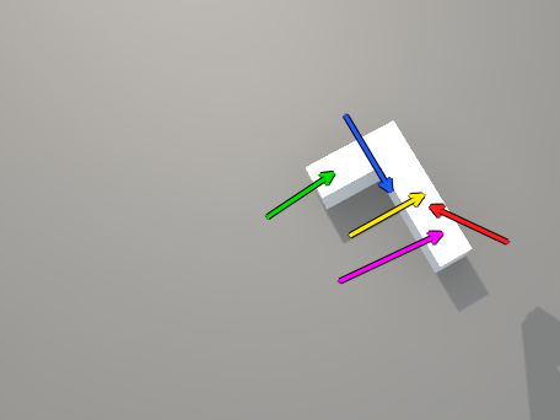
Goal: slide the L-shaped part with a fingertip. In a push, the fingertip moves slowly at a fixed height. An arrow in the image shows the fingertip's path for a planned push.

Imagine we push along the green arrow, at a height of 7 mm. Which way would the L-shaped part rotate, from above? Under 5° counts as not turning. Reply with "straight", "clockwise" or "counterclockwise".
clockwise
